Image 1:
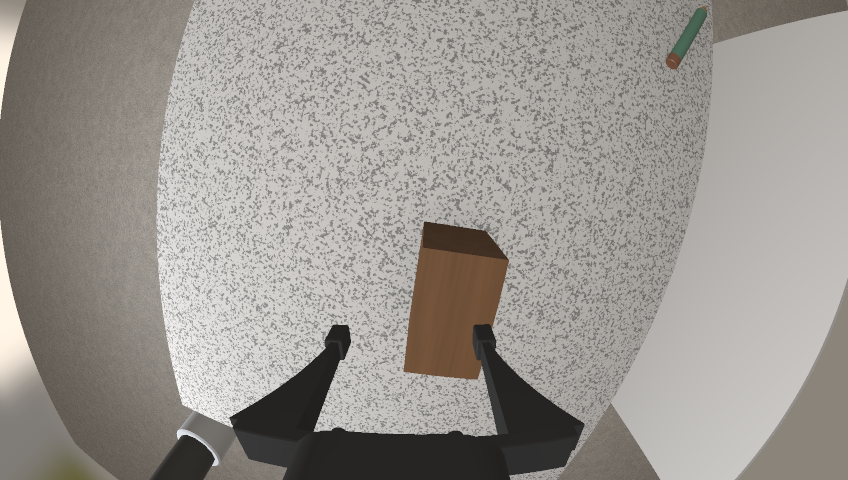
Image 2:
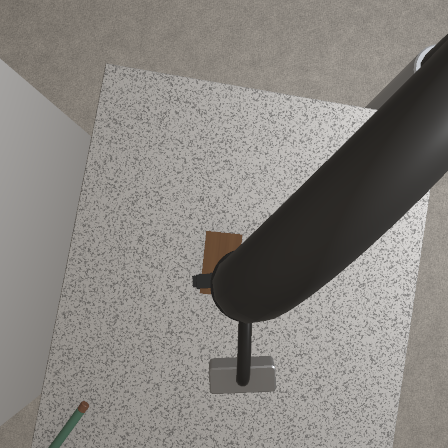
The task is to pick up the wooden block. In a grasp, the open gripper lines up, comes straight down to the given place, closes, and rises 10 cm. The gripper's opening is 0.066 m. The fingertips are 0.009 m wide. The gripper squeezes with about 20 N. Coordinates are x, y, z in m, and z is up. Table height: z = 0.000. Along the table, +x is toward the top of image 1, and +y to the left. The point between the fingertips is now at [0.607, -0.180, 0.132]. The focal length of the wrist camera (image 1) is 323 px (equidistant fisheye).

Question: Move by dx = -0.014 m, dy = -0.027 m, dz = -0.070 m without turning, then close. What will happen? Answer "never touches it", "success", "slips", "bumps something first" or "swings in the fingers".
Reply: success

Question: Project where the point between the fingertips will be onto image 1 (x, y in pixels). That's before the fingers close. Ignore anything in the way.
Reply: [451, 303]

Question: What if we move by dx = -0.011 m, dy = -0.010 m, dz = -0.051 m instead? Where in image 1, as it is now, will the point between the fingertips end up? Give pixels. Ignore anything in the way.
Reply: [428, 311]

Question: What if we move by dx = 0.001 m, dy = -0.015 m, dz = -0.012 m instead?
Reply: [438, 323]

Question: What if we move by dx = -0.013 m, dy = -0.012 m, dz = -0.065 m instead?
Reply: [431, 305]

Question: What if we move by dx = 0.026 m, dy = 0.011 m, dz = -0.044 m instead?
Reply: [396, 263]
